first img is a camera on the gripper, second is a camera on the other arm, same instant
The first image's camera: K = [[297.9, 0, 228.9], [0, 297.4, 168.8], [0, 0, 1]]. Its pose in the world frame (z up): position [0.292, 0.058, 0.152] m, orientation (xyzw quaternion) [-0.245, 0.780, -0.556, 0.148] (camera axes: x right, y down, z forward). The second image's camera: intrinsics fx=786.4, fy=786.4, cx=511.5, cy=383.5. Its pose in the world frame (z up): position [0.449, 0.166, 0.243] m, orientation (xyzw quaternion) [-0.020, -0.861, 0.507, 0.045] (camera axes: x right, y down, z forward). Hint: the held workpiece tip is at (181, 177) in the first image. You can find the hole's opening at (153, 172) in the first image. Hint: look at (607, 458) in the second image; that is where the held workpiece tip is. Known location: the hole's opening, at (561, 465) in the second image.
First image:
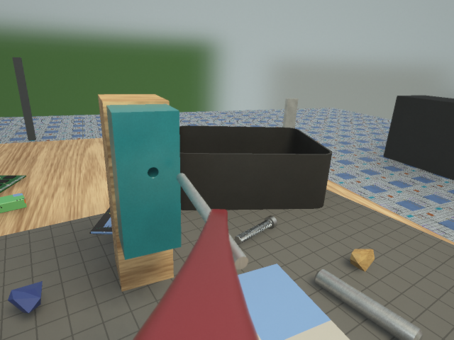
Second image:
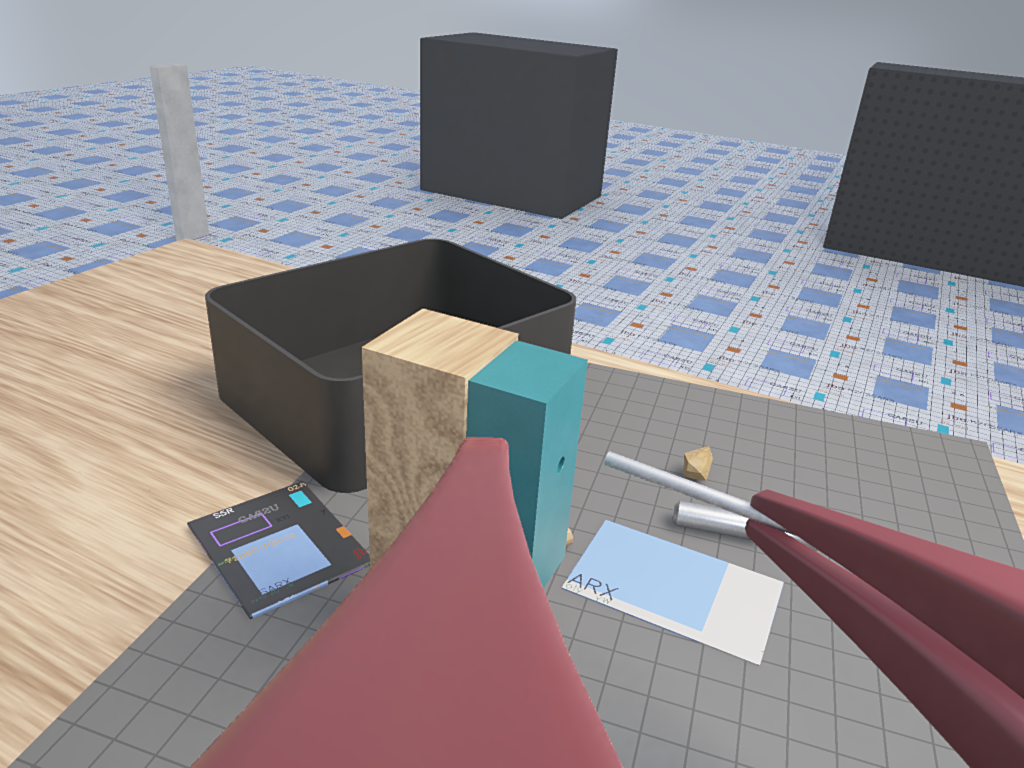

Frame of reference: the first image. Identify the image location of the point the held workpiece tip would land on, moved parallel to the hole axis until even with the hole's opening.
(174, 170)
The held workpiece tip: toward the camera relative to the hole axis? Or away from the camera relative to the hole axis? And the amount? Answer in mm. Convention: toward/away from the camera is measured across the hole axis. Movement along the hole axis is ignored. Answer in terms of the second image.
10 mm away
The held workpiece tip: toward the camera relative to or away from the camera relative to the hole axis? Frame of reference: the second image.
away
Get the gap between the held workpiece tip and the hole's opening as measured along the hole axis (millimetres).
12
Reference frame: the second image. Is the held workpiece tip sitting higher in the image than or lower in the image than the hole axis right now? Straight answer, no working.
higher
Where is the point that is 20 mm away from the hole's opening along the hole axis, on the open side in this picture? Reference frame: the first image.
(162, 186)
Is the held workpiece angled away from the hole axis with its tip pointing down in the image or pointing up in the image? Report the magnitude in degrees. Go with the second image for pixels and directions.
2.9 deg up
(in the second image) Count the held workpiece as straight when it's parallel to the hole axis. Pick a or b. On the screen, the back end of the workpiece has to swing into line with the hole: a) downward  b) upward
b
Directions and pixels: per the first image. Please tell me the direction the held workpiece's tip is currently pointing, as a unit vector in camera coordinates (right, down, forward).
[-0.40, -0.36, 0.84]
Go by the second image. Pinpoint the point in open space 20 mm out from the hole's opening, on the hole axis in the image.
(618, 483)
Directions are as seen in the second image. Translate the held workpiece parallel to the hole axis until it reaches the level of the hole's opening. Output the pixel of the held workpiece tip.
(574, 448)
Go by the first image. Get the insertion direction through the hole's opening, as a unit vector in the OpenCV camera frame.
[-0.44, -0.32, 0.84]
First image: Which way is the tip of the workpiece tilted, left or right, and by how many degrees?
Right, 2.2 degrees
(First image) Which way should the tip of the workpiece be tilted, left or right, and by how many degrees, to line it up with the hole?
Left, 2.2 degrees
